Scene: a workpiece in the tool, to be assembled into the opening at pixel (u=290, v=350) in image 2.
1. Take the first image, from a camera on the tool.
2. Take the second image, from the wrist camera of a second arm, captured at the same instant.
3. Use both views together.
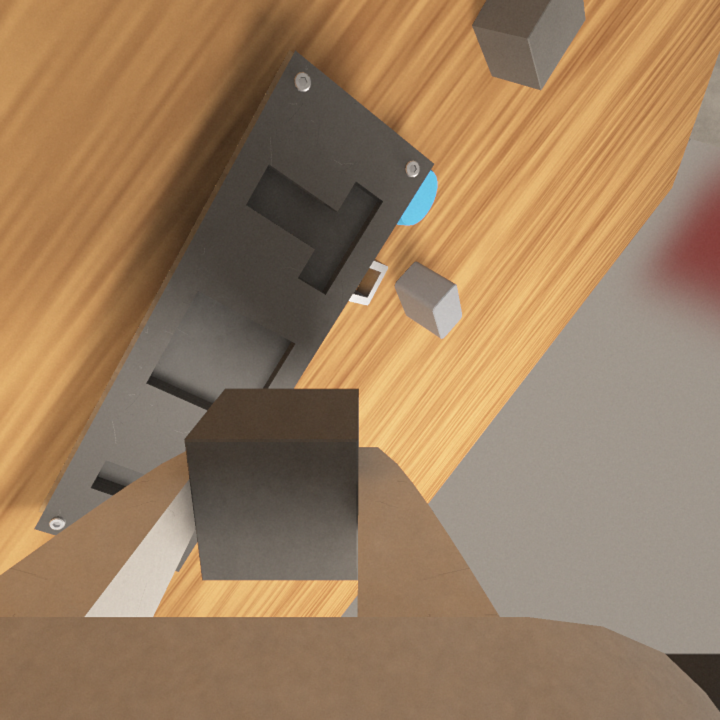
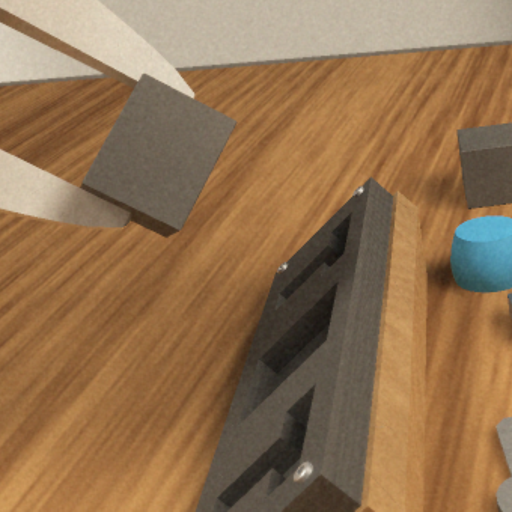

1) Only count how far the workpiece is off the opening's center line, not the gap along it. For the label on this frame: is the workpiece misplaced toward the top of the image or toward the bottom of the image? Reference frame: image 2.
Top
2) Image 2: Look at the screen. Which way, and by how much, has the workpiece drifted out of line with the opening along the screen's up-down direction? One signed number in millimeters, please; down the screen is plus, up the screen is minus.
-19 mm
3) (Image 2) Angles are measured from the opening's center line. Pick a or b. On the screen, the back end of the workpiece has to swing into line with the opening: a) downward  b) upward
b
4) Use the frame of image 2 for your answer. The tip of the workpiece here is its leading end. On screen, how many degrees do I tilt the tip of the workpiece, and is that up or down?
13°, down
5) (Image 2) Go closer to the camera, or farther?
Farther.
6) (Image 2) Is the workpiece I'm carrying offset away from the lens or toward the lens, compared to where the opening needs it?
It's offset toward the lens.
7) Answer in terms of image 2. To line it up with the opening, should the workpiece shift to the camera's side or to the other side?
the other side
